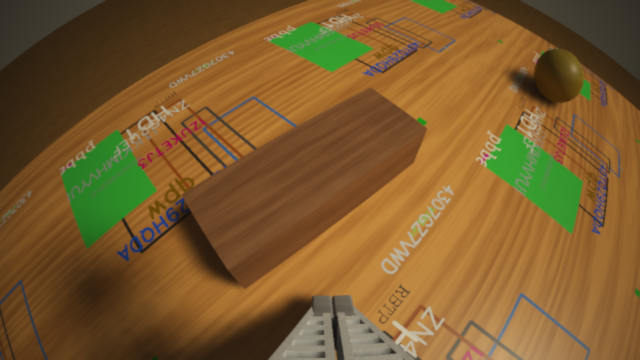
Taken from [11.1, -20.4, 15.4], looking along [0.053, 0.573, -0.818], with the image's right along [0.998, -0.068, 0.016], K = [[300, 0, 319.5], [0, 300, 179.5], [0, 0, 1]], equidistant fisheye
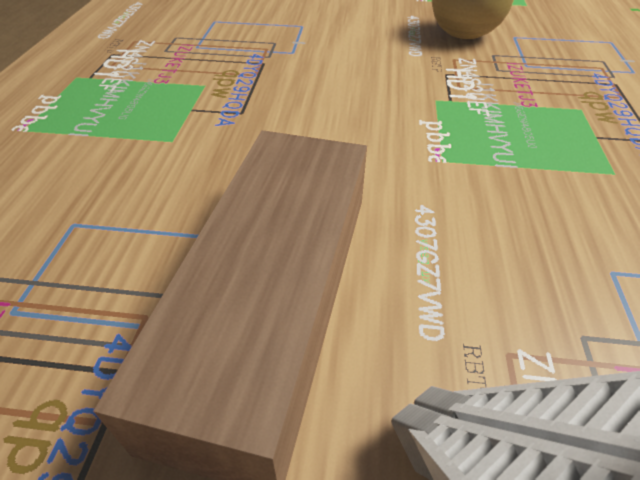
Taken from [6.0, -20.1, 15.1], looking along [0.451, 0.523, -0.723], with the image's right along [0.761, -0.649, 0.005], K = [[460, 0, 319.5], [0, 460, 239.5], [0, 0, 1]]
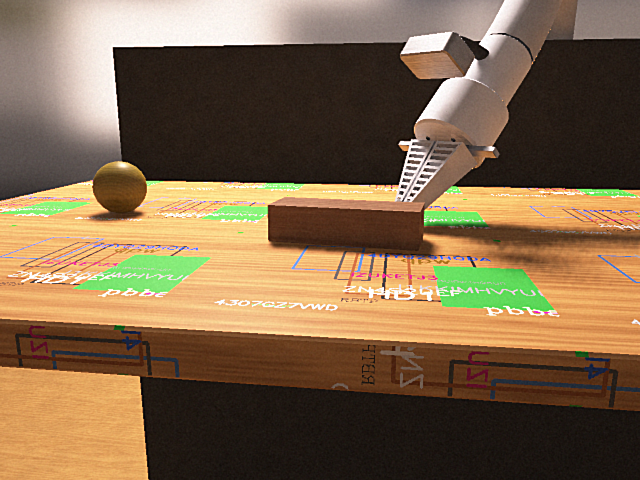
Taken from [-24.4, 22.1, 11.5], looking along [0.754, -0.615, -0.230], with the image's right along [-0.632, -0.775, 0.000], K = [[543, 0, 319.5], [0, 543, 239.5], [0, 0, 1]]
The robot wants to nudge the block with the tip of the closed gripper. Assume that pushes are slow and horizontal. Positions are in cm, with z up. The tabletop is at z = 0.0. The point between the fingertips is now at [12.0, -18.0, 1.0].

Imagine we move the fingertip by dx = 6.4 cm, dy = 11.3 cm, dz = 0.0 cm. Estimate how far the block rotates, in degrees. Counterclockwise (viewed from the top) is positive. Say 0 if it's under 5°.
14

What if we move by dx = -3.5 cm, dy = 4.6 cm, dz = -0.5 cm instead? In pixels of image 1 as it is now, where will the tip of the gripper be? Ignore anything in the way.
[260, 233]

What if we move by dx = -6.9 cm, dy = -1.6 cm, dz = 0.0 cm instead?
[191, 344]

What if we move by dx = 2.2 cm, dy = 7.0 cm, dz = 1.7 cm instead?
[362, 170]
